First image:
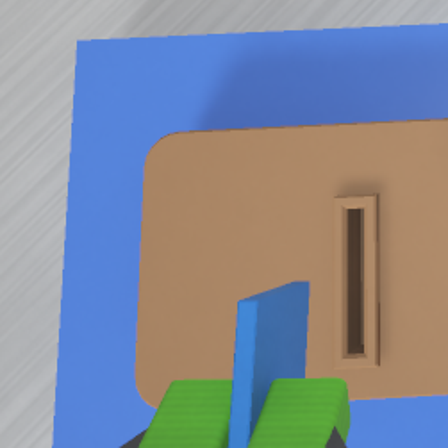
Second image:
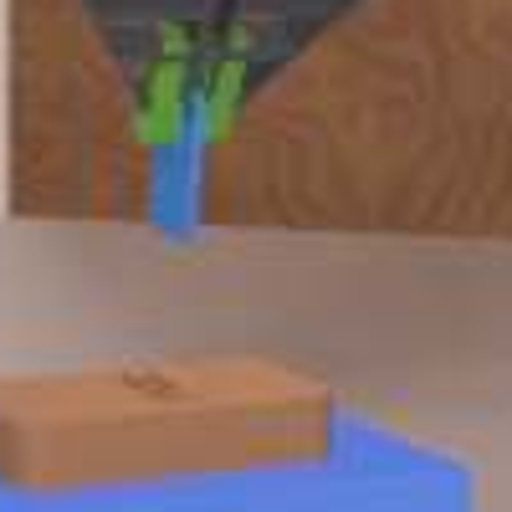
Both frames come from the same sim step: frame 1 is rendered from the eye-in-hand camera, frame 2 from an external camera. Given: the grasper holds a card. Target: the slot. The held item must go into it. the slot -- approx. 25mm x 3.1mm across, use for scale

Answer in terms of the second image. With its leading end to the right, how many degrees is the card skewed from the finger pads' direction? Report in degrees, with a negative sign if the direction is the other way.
-4
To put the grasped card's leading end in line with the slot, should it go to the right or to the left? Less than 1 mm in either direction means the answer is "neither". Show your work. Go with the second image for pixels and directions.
Leading end at x=171, y=235, slot at x=159, y=380
Gap along the axis ≈ 33.5 mm
Pushed straight in, it lands at x=172, y=387
Its miss has a component of 12.9 px to the right
Scale that way ≈ 4.55 px/mm
Offset = 12.9 / 4.55 = 2.8 mm
=> left
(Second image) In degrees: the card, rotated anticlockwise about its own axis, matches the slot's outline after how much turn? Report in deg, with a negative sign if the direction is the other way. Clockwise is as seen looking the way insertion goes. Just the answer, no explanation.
3
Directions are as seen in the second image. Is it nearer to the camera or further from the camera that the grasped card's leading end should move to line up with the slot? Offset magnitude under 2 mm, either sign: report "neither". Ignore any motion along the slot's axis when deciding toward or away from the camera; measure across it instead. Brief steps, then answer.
The second image: leading end at x=171, y=235, slot at x=159, y=380
The first image: leading end at x=297, y=370, slot at x=354, y=280
Let g be the gap along the axis, d the offset away from the second image's camera, and s the offset to the right in the second image
s ≈ 2.8 mm
In the second image it looks 31.2 mm out along the axis: 0.98 g + 0.19 d = 31.2
In the first image it looks 9.0 mm across the axis (down is positive): -0.79 d + 0.61 s = 9.0
Solving: g = 33.6 mm, d = -9.2 mm
=> further
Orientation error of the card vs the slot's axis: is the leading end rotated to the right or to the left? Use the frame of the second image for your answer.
left
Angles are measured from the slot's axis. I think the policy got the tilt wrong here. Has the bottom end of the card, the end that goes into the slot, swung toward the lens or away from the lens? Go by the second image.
toward
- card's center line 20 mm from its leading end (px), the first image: x=265, y=398
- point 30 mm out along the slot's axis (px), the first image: x=310, y=296
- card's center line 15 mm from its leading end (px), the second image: x=176, y=167
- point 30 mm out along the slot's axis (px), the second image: x=158, y=245
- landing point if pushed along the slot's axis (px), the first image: x=350, y=337
